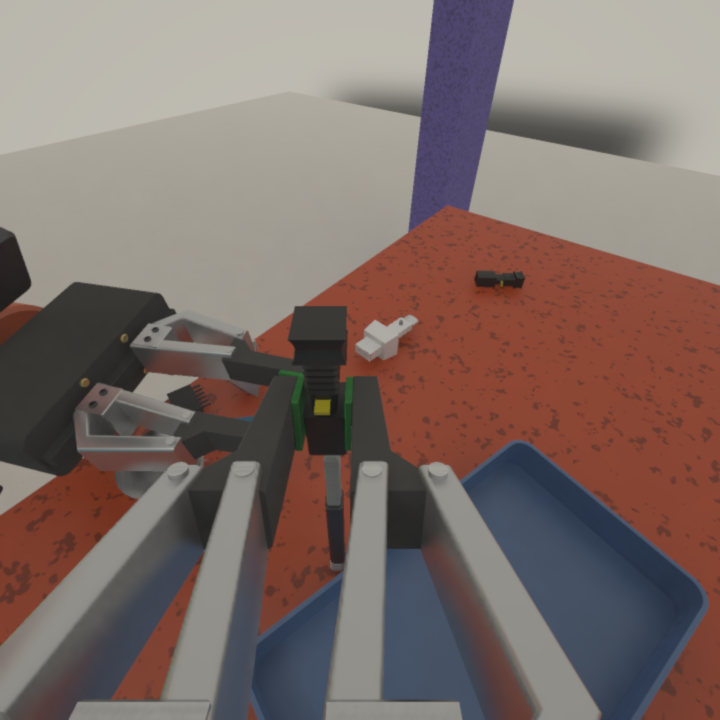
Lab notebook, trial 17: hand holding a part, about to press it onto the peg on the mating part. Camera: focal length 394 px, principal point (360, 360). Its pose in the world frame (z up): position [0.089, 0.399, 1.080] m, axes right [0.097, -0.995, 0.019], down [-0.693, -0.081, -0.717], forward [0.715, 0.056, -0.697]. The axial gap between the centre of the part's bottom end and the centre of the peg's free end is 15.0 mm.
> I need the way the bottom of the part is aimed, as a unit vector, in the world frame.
[-0.03, -0.02, -1.00]
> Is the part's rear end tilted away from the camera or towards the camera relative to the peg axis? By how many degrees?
away, 2°
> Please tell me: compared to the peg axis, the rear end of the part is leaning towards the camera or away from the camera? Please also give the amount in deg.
away, 2°
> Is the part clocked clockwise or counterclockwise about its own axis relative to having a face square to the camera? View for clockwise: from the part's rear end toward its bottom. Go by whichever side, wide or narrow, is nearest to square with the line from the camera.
clockwise
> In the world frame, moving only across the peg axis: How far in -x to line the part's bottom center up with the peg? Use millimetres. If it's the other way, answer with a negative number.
-4
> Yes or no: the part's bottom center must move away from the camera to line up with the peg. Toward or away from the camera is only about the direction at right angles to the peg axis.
yes
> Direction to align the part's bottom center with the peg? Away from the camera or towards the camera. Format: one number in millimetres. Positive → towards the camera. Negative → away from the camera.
-4
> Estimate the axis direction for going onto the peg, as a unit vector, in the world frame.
[0.00, 0.00, -1.00]
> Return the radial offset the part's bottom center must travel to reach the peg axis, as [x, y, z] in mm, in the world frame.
[4.0, -0.1, 0.0]
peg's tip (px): (331, 450)
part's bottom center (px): (328, 437)
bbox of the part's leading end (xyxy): [308, 420, 347, 455]
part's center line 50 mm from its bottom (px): (319, 333)
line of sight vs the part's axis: 37°
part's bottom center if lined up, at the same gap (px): (330, 428)
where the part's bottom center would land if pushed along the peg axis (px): (330, 458)
